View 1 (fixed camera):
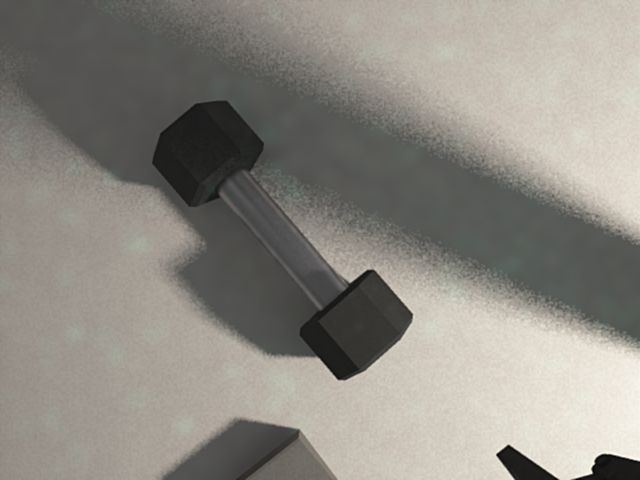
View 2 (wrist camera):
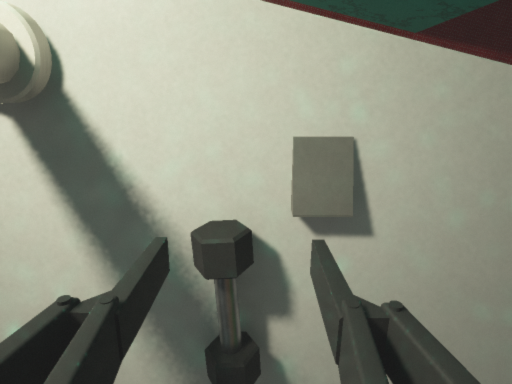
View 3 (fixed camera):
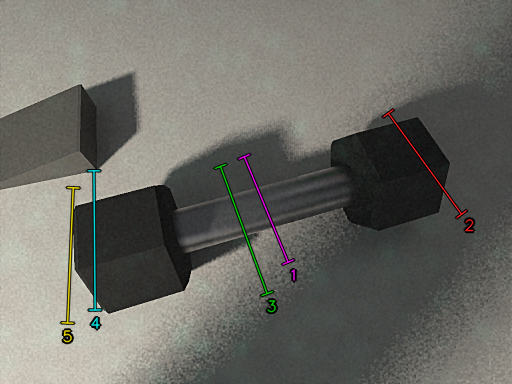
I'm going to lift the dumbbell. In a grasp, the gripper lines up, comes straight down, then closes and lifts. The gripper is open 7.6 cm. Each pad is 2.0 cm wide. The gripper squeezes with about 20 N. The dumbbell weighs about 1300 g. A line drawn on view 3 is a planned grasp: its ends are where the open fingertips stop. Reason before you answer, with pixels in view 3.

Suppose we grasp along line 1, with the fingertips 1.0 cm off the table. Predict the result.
Open fingertips: (244, 156) and (288, 262)
Way in: clear.
The fingers overlap it by 2.9 cm from their tips.
Width at the pads: 2.3 cm
Once gripped, the pads press on it head-on.
Weight: about 1300 g
Center of mass: (267, 207), 0.2 cm horizontally from the middle of where it's gripped
The pads can hold that.
Answer: It's held firmly, and lifts cleanly.
